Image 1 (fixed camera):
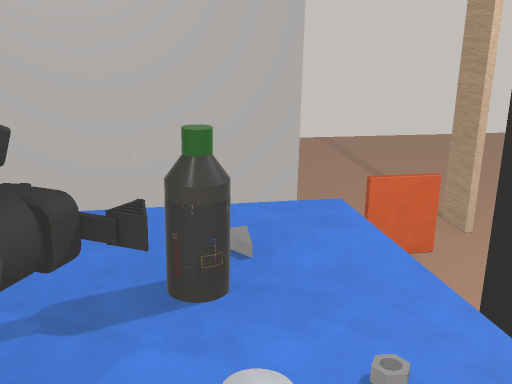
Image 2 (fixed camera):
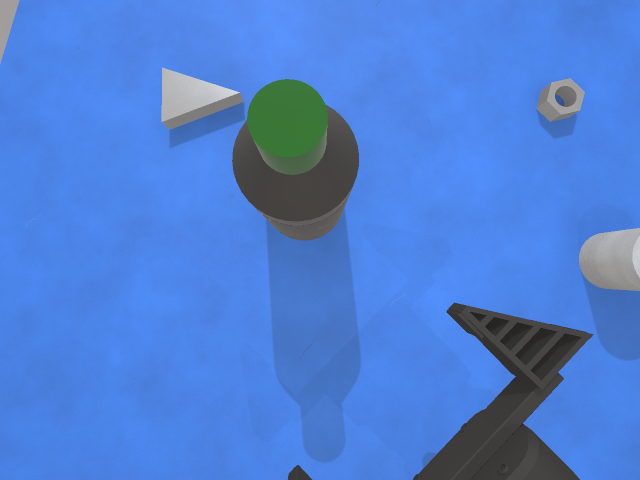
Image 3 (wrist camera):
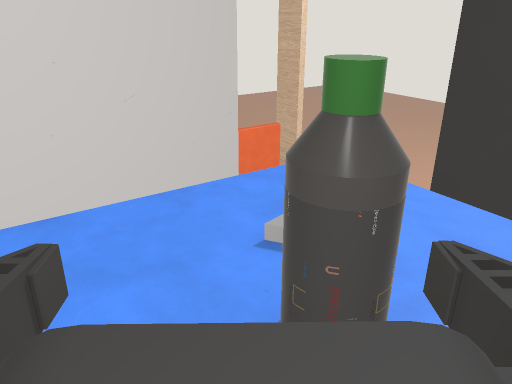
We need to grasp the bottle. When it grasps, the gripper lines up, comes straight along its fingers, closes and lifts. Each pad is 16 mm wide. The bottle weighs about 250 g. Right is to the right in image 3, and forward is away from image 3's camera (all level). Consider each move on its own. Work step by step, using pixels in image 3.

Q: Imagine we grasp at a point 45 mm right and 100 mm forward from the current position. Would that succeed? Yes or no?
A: Open fingertips: [243, 155] and [443, 154]
Their height above the table: 111 mm
Way in: clear.
The fingers overlap it by 28 mm from their tips.
Width at the pads: 58 mm
Once gripped, the pads press on it about 5° from head-on.
Weight: about 250 g
Center of mass: [339, 236]
The pads can hold that.
Answer: Yes

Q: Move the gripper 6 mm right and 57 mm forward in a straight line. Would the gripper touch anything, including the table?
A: Path of the gripper's tip: [247, 268] to [266, 188]
Height above the table: 111 mm to 111 mm
Nothing is in the way.
Answer: No.
